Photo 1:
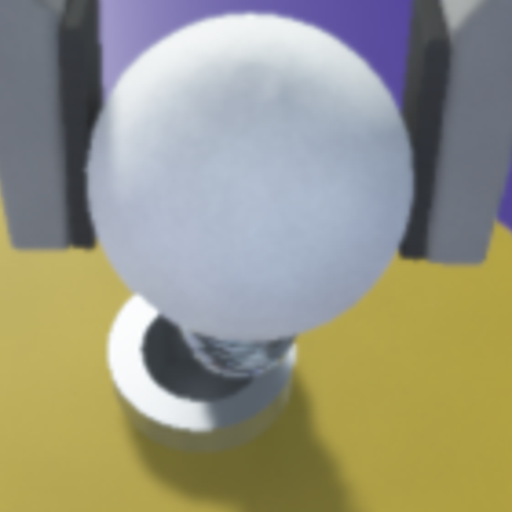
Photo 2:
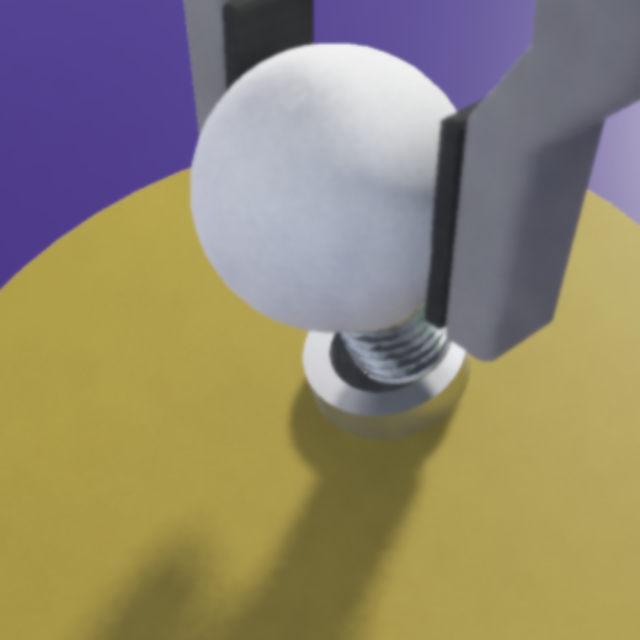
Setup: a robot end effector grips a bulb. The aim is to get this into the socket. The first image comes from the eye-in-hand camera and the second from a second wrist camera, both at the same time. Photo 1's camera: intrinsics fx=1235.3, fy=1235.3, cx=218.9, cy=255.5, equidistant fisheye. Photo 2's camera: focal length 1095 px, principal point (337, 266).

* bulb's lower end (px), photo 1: (239, 324)
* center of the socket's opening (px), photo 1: (202, 348)
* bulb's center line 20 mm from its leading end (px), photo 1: (245, 240)
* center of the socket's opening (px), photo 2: (383, 346)
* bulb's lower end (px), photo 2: (402, 339)
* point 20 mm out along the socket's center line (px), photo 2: (356, 248)
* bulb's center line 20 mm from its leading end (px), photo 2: (363, 252)
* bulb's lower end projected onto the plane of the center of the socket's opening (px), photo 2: (408, 361)
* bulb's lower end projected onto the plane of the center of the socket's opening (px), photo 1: (239, 347)
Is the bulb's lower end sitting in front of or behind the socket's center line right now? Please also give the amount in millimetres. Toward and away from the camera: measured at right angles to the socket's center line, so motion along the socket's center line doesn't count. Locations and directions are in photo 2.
3.6 mm in front
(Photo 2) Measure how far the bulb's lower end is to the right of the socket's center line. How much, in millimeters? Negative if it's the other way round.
2.7
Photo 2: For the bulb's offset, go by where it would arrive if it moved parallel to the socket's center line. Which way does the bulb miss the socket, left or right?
right
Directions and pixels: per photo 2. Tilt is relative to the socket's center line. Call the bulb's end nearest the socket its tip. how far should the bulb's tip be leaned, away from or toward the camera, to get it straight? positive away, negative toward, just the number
-5°
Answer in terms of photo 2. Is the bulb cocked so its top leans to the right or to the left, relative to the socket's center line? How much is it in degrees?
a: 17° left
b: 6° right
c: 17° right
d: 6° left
d
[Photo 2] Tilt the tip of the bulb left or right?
Left
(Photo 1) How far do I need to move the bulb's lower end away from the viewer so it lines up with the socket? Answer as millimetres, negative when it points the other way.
-0.1
